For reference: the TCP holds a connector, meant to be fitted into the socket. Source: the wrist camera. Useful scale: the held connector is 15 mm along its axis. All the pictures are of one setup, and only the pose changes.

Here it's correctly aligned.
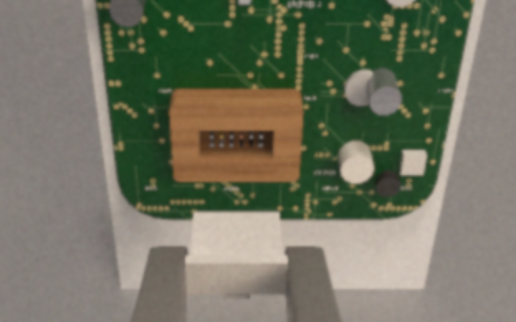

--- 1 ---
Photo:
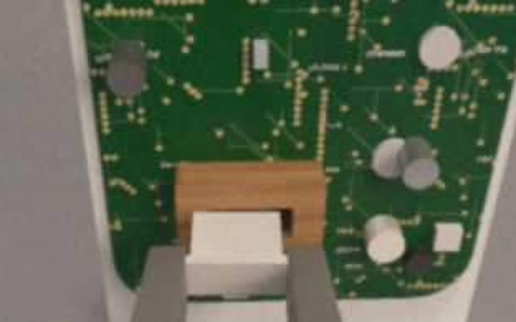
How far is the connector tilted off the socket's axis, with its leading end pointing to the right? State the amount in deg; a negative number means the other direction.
2
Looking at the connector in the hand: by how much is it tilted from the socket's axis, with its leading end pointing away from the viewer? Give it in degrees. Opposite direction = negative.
-2
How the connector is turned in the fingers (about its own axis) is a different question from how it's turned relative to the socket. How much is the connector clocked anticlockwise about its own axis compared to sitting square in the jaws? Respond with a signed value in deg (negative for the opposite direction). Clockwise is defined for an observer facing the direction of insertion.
0

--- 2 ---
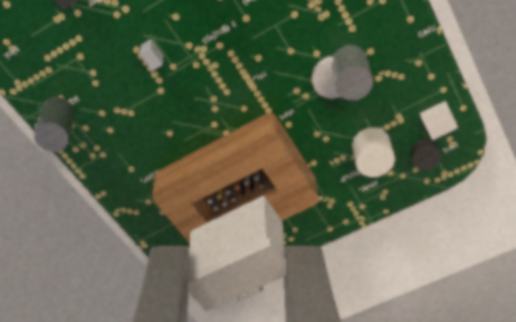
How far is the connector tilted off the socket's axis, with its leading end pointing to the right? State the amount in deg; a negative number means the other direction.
0
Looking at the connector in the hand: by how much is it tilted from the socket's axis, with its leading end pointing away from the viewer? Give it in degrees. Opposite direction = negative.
0
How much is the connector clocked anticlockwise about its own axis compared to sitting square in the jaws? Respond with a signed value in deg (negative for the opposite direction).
31

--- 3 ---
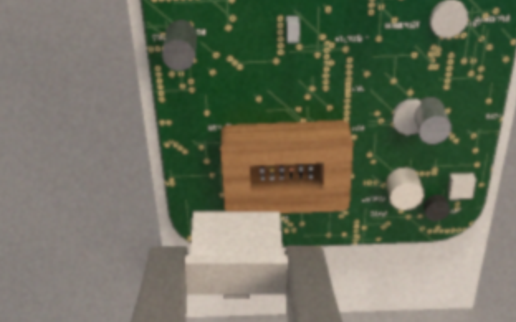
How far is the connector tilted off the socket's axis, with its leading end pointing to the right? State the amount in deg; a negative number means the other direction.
0
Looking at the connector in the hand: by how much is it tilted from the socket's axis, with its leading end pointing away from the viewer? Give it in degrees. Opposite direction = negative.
0
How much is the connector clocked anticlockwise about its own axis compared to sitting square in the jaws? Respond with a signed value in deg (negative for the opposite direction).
0

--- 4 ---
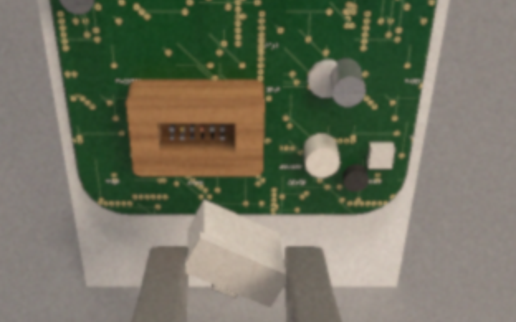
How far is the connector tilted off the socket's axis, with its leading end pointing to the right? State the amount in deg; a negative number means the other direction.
-1
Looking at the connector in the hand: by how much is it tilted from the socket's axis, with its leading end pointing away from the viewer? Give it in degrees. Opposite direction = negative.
8
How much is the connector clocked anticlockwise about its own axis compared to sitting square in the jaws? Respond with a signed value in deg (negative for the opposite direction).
-27
